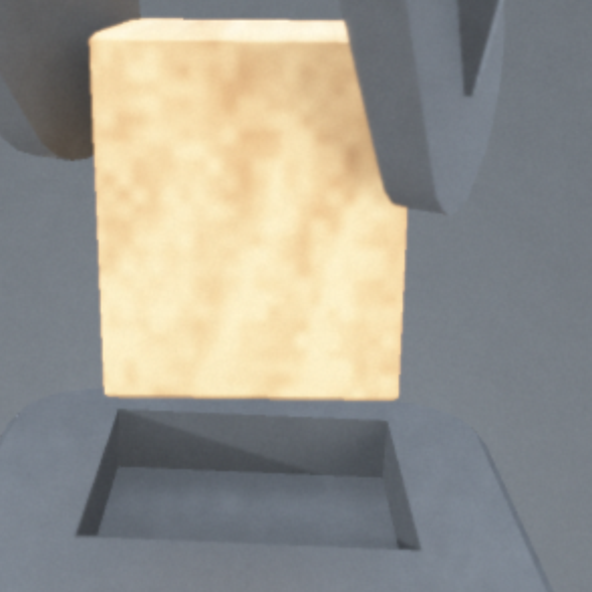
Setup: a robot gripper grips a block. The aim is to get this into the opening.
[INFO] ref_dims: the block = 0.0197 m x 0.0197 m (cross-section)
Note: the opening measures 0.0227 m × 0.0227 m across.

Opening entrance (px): (251, 470)
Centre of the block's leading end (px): (255, 353)
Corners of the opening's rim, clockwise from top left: (118, 408), (387, 420), (421, 550), (74, 536)
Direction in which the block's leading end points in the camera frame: [-0.01, 0.95, 0.32]
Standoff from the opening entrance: 8.3 mm
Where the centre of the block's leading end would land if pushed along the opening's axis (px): (250, 454)
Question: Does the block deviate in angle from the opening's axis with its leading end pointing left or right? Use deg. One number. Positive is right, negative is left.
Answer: +2
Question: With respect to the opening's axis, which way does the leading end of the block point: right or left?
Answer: Right
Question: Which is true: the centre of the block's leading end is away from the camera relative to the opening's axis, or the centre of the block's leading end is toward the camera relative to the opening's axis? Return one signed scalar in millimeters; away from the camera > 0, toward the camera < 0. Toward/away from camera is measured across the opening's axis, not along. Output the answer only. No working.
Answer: +3.1
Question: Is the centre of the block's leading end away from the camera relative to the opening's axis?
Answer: Yes
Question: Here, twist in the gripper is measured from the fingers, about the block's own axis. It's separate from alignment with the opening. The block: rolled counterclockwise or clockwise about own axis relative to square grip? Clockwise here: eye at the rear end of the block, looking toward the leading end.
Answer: Counterclockwise
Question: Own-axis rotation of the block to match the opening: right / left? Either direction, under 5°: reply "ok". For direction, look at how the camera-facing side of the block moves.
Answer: ok
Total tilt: 2°
